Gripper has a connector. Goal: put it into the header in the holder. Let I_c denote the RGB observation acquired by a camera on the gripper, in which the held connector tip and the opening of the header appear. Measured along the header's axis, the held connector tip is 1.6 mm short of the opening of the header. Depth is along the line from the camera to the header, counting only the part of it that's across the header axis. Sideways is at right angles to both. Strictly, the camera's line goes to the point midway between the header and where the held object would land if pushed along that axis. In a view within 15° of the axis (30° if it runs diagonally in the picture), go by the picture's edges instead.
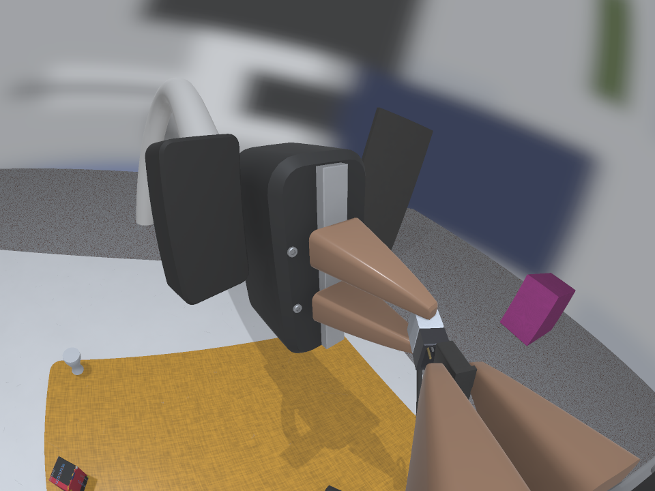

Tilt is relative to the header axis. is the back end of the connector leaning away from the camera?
no
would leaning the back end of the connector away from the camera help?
yes
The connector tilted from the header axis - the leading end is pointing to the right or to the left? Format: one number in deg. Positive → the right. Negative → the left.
-9
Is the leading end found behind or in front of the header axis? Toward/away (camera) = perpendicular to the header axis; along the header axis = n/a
in front
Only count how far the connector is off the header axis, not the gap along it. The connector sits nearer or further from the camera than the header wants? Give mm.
Nearer, 2 mm.
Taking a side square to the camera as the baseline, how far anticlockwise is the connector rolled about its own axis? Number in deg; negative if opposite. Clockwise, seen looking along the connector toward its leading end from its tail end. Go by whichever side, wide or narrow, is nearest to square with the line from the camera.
-31
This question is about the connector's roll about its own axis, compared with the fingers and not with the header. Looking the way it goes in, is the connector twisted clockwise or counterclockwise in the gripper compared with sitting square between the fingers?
It's twisted counterclockwise in the gripper.
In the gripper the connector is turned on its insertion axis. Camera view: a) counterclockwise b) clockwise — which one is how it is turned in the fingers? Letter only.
a
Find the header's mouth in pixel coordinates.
(432, 357)
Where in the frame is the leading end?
(442, 354)
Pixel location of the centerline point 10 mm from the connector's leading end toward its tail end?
(453, 371)
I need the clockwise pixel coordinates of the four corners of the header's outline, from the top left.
(426, 347), (445, 346), (437, 367), (420, 368)
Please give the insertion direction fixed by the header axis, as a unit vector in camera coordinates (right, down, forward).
[0.06, -0.46, 0.89]
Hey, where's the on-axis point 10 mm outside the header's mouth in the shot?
(438, 379)
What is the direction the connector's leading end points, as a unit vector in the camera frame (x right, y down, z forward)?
[-0.02, -0.25, 0.97]
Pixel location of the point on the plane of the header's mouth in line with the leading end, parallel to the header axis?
(441, 351)
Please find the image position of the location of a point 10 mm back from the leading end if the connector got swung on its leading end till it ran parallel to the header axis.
(449, 376)
